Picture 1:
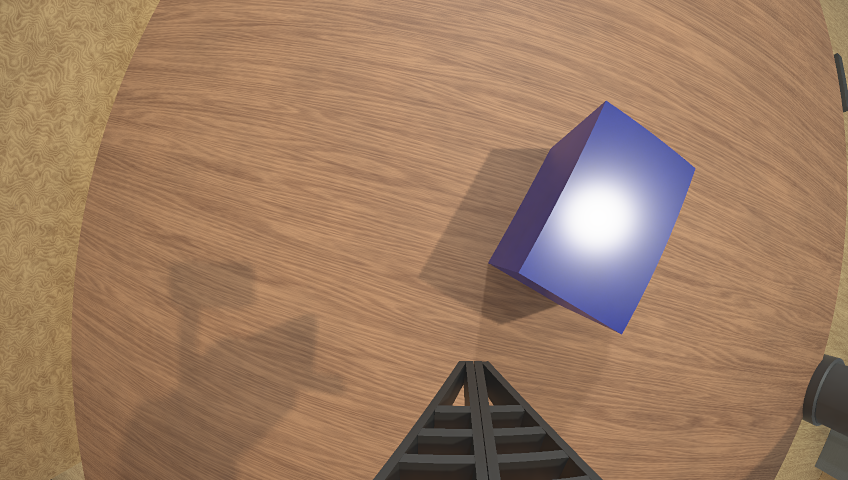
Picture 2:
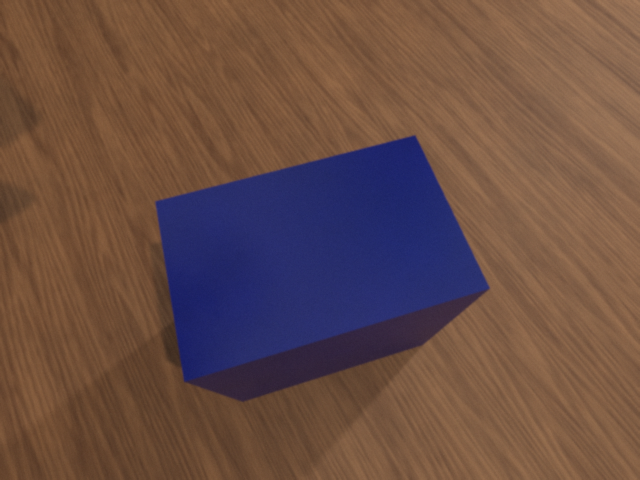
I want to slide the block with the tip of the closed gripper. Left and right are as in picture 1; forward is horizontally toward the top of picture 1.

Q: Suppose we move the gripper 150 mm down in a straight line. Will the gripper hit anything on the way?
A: No
